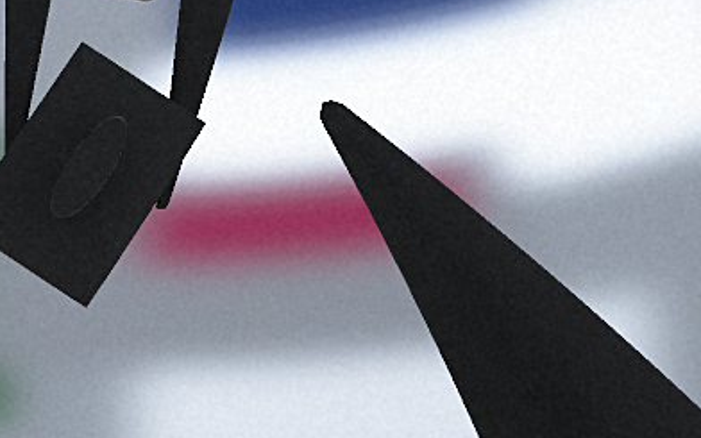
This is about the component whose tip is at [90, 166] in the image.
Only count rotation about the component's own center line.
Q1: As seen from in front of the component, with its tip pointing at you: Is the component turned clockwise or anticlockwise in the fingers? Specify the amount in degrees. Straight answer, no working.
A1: Clockwise, 24 degrees
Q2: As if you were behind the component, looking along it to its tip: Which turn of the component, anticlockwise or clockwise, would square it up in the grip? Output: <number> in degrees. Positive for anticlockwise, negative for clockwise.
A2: -24
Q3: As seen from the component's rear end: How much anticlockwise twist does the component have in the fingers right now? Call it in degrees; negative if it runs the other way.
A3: 24
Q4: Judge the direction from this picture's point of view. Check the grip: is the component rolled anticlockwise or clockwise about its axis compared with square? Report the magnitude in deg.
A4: Clockwise, 24 degrees
